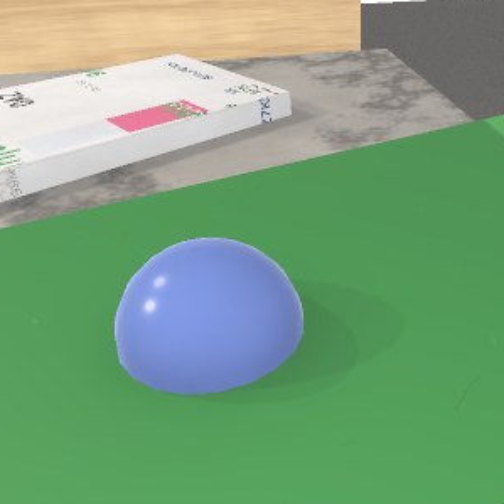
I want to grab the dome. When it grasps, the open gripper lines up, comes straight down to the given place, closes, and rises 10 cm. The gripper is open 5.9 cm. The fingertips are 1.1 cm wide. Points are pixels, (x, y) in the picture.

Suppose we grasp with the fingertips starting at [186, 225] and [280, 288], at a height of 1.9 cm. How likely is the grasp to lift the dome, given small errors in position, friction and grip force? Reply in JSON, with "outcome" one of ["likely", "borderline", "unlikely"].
{"outcome": "unlikely"}
